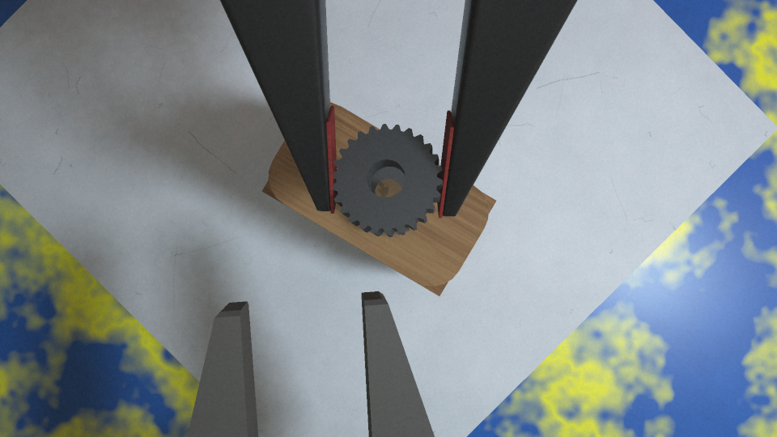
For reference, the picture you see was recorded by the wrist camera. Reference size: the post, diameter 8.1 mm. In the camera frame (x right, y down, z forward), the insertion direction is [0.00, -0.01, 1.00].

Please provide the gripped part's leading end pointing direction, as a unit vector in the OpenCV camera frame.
[0.11, 0.14, 0.98]
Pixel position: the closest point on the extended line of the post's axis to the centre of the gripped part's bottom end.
x=388, y=190
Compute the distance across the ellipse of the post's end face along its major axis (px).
27 px
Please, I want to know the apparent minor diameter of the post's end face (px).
27 px
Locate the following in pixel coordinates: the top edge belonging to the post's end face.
x=388, y=179
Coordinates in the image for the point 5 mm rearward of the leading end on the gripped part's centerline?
x=387, y=180
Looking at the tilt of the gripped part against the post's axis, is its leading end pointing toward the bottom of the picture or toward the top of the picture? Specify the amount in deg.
down, 9°
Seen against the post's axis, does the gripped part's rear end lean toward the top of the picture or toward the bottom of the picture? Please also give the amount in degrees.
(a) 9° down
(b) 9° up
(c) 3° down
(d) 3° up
b
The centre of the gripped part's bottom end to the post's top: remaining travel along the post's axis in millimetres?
Unclear from nearly end-on: probably 8 to 23 mm. A look from the side would settle it.
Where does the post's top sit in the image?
x=388, y=192
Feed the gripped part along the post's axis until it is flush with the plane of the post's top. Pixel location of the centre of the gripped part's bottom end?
x=388, y=186
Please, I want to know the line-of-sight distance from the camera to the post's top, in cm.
14.1 cm
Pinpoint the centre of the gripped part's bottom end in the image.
x=389, y=184
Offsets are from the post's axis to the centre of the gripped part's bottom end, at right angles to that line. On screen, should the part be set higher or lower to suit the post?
lower
